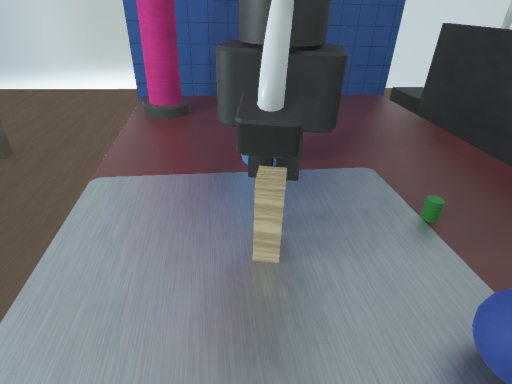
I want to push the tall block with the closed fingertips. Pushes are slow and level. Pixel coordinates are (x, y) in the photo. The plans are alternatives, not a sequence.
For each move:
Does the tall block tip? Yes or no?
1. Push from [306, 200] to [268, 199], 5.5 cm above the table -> Yes
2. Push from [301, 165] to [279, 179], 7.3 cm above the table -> Yes
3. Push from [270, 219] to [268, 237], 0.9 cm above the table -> No
